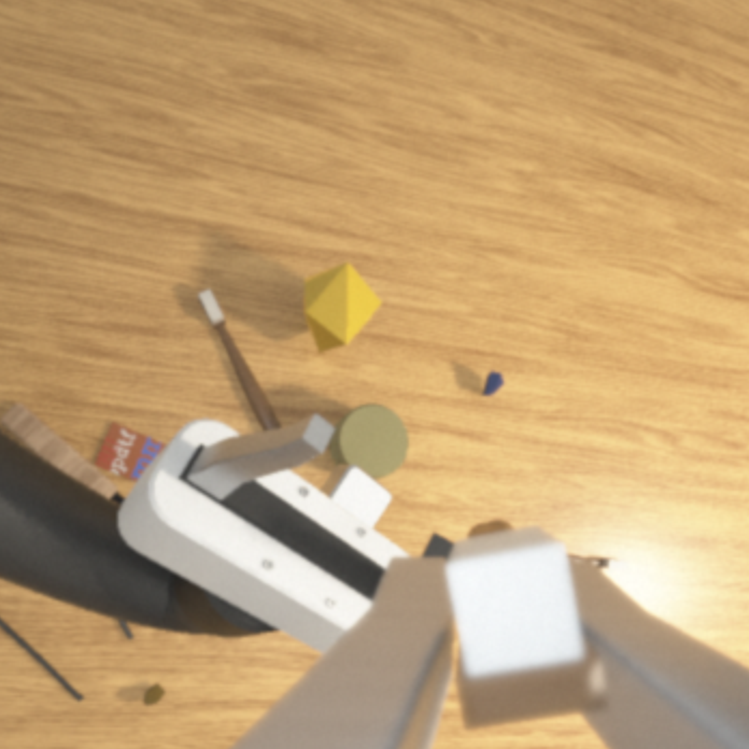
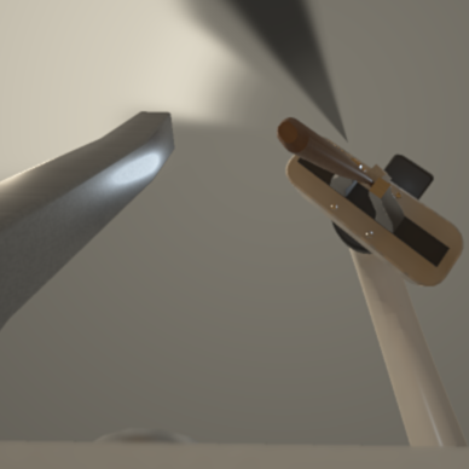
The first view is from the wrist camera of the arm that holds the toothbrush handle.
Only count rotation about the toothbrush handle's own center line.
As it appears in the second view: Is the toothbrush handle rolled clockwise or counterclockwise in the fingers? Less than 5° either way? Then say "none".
clockwise

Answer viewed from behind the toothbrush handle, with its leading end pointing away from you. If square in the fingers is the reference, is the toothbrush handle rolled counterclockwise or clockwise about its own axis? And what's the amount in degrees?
counterclockwise, 13°

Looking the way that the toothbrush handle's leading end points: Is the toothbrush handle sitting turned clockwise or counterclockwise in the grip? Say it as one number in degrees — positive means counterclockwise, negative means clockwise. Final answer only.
13

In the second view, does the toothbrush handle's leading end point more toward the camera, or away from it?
toward

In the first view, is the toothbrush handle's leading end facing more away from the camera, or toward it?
away
